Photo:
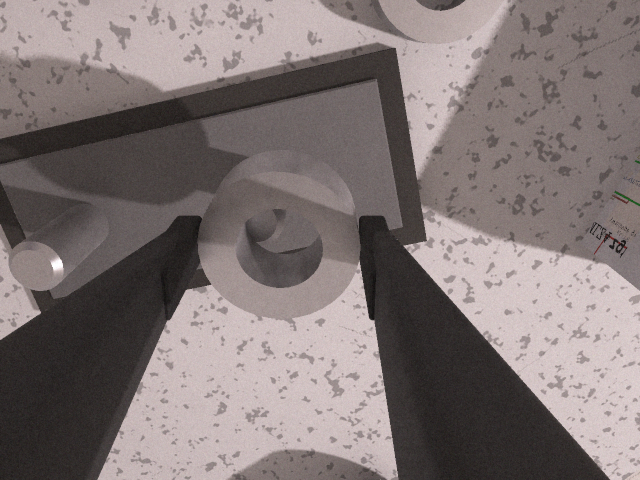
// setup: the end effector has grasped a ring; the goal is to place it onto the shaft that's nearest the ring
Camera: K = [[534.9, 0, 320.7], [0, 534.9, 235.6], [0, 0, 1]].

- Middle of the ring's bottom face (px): (284, 219)
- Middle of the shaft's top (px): (255, 222)
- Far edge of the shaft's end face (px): (250, 241)
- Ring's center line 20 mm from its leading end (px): (279, 249)
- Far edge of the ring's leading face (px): (267, 279)
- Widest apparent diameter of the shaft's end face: 43 px
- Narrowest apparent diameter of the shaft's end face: 40 px
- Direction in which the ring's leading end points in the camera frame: [0.00, -0.41, 0.91]
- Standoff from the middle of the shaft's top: 1.4 mm
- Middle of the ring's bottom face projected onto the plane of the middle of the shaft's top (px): (284, 217)
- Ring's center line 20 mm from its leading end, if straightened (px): (279, 245)

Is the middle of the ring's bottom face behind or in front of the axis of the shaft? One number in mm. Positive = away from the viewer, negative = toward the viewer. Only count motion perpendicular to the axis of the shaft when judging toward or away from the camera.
-3.6

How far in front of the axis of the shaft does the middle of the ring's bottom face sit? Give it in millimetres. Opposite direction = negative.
3.6

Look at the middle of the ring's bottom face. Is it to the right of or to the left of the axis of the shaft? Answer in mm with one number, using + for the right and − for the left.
7.7

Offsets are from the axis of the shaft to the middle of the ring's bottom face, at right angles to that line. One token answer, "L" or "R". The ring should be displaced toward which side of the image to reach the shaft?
L

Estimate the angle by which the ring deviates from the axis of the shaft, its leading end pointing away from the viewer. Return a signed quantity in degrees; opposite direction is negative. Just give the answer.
-3

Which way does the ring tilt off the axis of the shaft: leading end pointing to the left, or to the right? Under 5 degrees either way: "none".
none

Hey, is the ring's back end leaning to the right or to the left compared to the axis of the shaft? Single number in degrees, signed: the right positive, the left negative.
1
